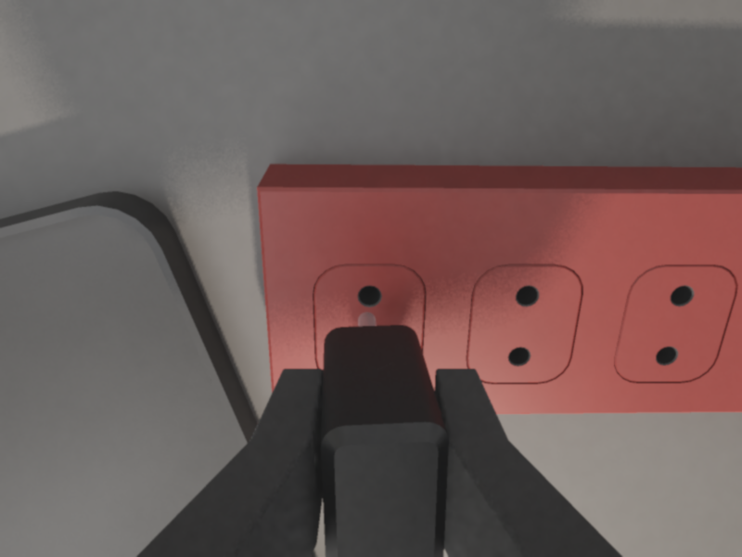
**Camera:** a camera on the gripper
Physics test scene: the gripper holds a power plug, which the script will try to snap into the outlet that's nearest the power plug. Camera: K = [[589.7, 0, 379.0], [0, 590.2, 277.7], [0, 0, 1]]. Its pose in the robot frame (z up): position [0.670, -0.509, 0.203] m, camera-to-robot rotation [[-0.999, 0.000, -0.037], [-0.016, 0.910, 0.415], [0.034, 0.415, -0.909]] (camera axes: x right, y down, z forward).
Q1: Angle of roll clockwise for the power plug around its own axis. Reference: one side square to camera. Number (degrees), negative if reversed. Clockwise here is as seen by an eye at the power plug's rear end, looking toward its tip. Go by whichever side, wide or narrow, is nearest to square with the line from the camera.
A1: 5
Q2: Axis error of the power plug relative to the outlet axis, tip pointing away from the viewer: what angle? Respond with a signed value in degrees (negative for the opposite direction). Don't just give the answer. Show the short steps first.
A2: If it were straight, the power plug would be seen about 32° from end-on
It's seen about 28° from end-on
Its rear end leans 32 - 28 = 4° toward the viewer, so its tip points away from the viewer
So: 4
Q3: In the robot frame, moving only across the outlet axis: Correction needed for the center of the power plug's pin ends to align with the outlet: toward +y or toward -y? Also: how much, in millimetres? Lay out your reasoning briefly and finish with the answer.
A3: Move to the right ≈ 0.8 mm, along [-1.00, -0.04, 0.00]
Move away from the viewer ≈ -2.3 mm, along [-0.04, 1.00, 0.00]
y: 0.8 × -0.04 + -2.3 × 1.0 = -2.3 mm
So: 2.3 mm -y
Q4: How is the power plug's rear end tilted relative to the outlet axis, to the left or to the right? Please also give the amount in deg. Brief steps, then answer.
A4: Tip at [367, 352]
50 mm back along its center line: [382, 481]
If it were straight, that would be at [371, 497]
The difference has a component of 11.6 px to the right
At about 5.5 px/mm, that's 11.6 / 5.5 = 2.1 mm
Its rear end leans asin(2.1 / 50) = 2° that way, so its tip points to the left
So: 2 degrees right
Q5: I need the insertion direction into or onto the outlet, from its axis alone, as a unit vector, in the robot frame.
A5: [0.00, 0.00, -1.00]
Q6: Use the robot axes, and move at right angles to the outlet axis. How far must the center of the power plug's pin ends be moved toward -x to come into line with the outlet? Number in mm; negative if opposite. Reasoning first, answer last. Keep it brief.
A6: Move to the right ≈ 0.8 mm, along [-1.00, -0.04, 0.00]
Move away from the viewer ≈ -2.3 mm, along [-0.04, 1.00, 0.00]
x: 0.8 × -1.0 + -2.3 × -0.04 = -0.7 mm
So: 0.7
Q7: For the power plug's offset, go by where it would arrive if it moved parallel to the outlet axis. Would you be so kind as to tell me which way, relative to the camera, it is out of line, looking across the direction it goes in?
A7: Away from the camera
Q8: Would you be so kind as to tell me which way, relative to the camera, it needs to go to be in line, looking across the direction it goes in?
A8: Toward the camera
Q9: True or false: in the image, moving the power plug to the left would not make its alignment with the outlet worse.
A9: False
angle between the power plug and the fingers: 5 degrees
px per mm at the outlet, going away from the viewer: 3.2
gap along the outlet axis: 9.0 mm
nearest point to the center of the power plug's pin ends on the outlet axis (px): [370, 344]
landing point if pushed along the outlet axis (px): [366, 335]
